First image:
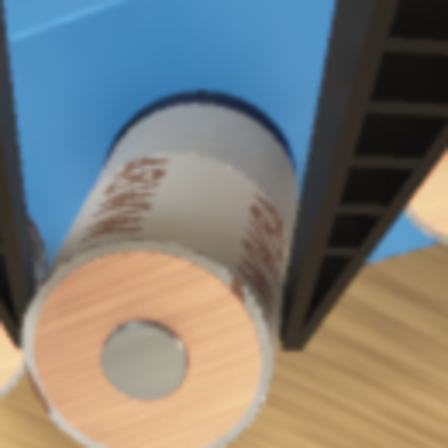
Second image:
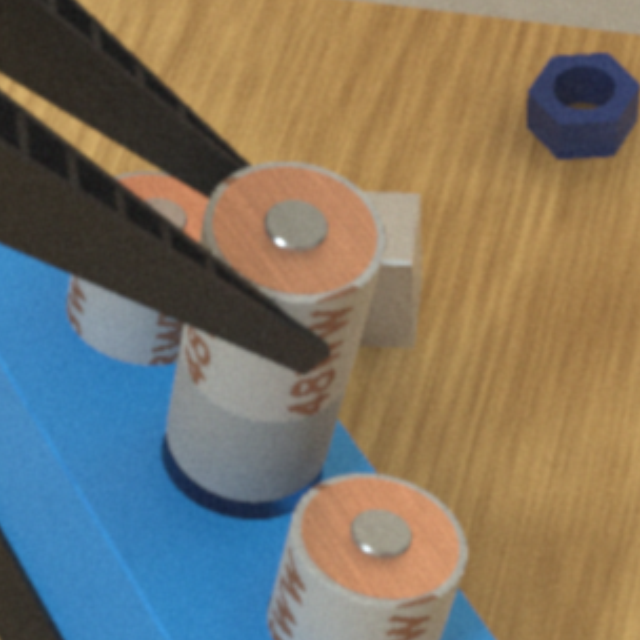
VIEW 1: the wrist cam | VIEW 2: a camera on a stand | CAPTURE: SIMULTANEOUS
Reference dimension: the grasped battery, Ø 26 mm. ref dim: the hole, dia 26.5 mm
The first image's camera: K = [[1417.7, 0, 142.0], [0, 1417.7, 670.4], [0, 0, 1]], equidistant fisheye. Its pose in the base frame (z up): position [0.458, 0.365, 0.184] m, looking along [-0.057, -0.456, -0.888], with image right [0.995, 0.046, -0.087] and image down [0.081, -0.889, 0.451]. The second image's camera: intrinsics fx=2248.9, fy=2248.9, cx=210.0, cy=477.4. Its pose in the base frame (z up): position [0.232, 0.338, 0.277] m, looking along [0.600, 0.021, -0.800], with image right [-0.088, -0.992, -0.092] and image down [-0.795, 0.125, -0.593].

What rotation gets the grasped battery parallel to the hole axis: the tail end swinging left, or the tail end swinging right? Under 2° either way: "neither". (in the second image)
neither
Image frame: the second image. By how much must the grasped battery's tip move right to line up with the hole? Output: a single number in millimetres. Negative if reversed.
0
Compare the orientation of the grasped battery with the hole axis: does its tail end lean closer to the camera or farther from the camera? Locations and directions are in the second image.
closer
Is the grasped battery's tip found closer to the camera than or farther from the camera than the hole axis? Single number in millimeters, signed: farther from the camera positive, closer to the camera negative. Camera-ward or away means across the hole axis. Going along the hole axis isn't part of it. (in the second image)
0
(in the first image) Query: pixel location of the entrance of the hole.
[200, 180]
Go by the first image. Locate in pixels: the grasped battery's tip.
[200, 196]
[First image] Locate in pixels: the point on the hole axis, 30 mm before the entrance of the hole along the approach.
[210, 274]
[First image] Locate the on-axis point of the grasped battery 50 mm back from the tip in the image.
[145, 357]
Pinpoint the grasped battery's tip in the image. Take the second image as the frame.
[247, 434]
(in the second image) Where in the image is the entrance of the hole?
[242, 458]
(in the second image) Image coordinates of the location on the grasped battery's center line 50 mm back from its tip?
[295, 228]
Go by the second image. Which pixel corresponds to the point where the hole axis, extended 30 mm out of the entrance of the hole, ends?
[274, 322]
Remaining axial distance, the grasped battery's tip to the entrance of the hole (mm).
6 mm
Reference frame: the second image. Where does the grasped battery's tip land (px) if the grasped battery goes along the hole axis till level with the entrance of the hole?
[242, 459]
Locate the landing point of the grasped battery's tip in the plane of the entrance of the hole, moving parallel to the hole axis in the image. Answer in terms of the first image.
[199, 180]
